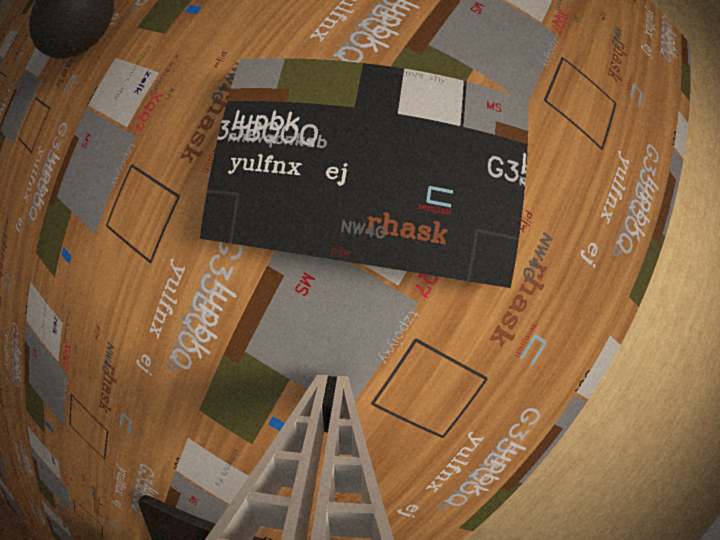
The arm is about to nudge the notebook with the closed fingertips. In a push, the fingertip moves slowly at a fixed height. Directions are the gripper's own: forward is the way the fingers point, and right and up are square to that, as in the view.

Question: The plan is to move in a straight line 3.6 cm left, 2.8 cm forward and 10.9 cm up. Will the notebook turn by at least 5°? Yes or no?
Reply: Yes

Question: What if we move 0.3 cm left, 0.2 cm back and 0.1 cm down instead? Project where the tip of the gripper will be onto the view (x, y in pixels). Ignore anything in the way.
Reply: (326, 393)

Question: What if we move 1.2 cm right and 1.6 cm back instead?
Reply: (360, 418)

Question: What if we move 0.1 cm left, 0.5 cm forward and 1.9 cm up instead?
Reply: (331, 347)
